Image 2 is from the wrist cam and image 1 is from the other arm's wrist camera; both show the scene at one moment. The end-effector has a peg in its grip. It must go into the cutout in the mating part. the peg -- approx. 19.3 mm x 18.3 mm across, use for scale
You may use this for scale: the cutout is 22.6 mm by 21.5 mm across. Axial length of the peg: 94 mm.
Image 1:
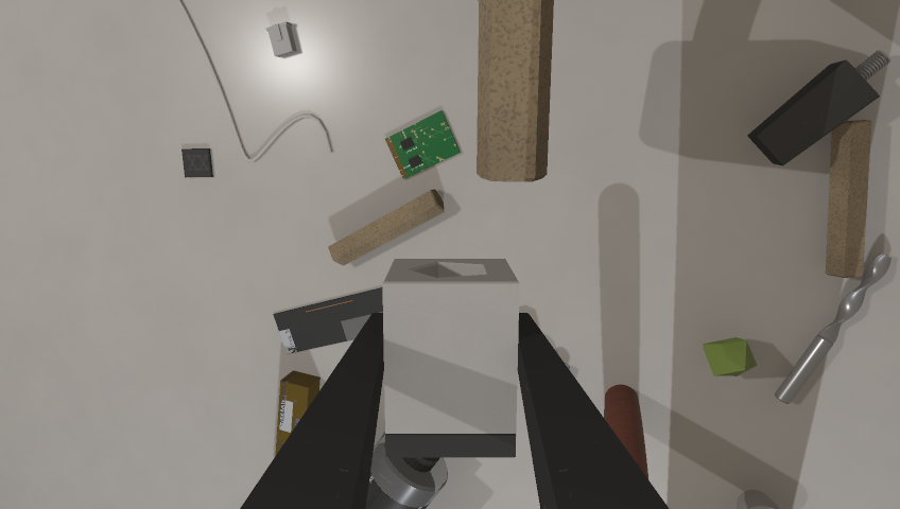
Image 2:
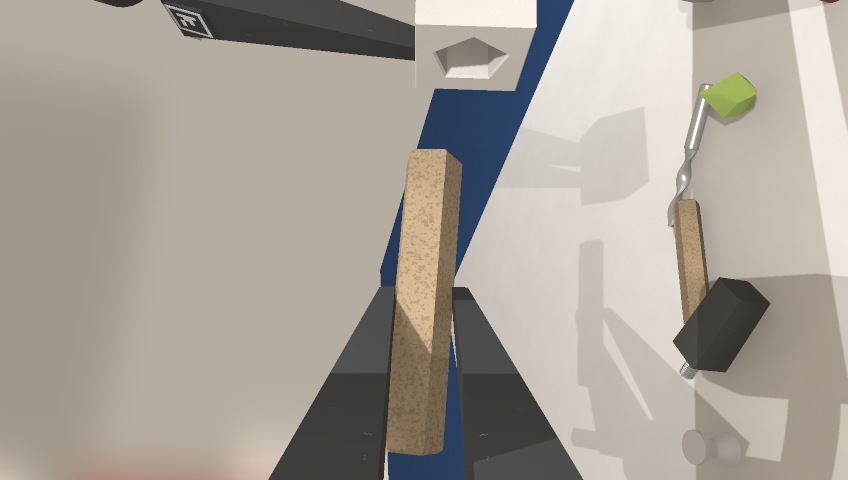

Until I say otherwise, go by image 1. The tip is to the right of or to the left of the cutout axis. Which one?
Right
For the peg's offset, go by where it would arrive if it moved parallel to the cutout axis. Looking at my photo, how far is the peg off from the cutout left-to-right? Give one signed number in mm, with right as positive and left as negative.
+17.0 mm
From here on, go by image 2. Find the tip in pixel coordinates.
(433, 157)
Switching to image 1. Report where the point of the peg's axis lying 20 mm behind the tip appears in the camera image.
(513, 102)
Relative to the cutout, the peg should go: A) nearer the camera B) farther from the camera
B
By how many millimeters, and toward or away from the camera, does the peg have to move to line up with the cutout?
9.6 mm away from the camera.
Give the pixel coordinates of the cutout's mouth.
(450, 269)
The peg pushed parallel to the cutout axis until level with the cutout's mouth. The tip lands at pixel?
(509, 276)
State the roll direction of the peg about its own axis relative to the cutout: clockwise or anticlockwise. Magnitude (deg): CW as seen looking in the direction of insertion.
Clockwise, 24.3°
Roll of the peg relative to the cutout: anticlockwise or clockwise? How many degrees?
Clockwise, 24.3°
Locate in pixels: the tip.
(511, 179)
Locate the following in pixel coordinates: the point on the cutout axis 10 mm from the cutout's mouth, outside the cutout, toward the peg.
(450, 235)
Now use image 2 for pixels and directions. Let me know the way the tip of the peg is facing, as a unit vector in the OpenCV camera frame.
[0.08, -0.97, 0.25]
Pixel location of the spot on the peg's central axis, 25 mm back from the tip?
(427, 228)
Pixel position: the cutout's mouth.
(469, 60)
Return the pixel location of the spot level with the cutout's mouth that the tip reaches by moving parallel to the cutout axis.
(435, 86)
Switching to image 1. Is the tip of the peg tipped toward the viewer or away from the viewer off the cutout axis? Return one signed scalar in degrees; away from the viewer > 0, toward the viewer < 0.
2.6
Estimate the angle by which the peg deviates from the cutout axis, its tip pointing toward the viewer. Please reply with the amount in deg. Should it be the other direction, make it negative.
-2.6
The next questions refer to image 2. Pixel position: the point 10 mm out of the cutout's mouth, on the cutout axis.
(469, 88)
